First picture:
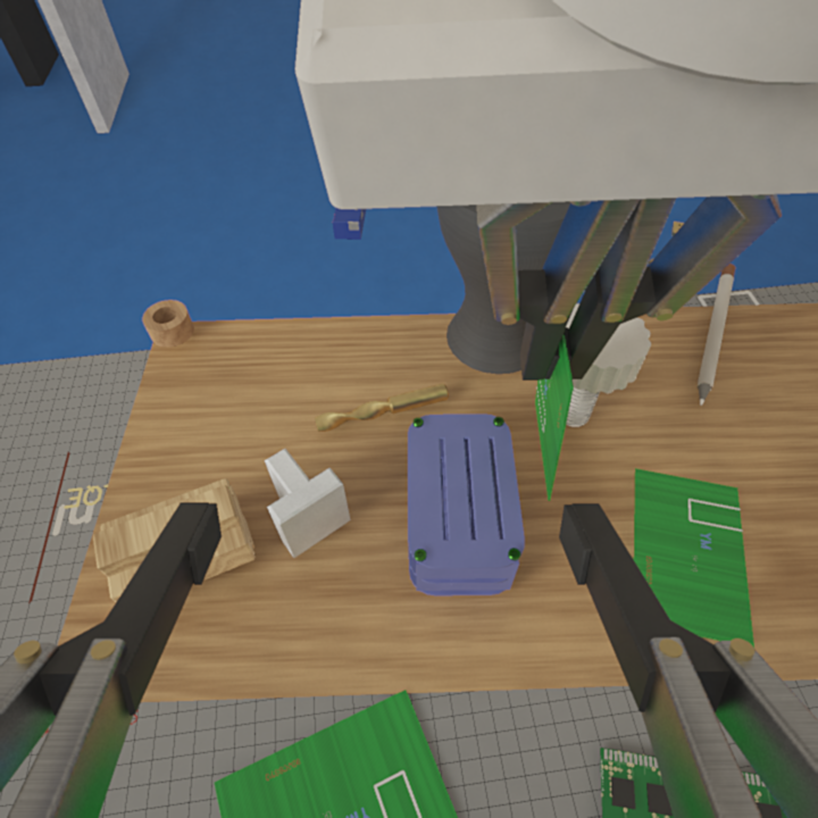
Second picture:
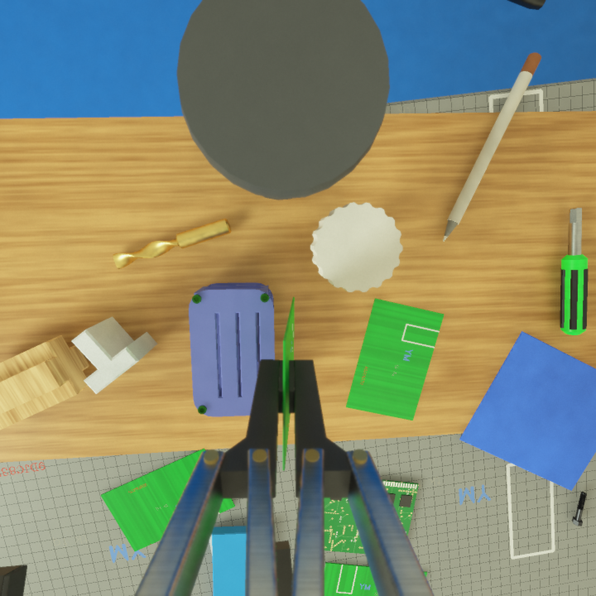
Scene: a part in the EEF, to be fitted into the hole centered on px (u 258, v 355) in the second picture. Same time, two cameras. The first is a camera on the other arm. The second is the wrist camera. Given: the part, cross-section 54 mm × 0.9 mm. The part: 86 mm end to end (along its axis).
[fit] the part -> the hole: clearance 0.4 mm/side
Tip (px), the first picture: (542, 449)
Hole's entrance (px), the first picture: (496, 485)
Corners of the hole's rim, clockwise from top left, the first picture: (489, 438), (492, 438), (503, 536), (499, 537)
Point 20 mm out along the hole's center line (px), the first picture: (500, 463)
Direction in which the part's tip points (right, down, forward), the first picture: [0.11, 0.56, 0.82]
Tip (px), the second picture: (293, 340)
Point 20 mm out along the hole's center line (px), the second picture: (257, 365)
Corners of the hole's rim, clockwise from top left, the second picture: (256, 313), (258, 313), (260, 394), (258, 394)
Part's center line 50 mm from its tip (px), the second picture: (288, 372)
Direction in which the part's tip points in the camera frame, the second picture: [0.03, -0.19, 0.98]
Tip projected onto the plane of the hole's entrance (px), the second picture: (292, 335)
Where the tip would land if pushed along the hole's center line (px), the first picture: (537, 463)
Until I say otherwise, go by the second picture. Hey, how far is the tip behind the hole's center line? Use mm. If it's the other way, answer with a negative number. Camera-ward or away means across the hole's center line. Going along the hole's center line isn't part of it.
-12.0
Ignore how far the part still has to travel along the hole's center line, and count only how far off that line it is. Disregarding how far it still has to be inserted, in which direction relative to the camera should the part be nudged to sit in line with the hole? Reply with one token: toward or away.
away
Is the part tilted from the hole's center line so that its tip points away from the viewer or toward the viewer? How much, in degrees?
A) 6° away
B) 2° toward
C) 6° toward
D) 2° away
B
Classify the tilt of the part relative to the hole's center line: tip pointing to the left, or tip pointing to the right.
Right
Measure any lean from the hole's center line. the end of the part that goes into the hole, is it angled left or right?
right
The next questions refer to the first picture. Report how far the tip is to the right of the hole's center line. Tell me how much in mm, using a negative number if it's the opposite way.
16.4
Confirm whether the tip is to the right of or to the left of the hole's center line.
Right
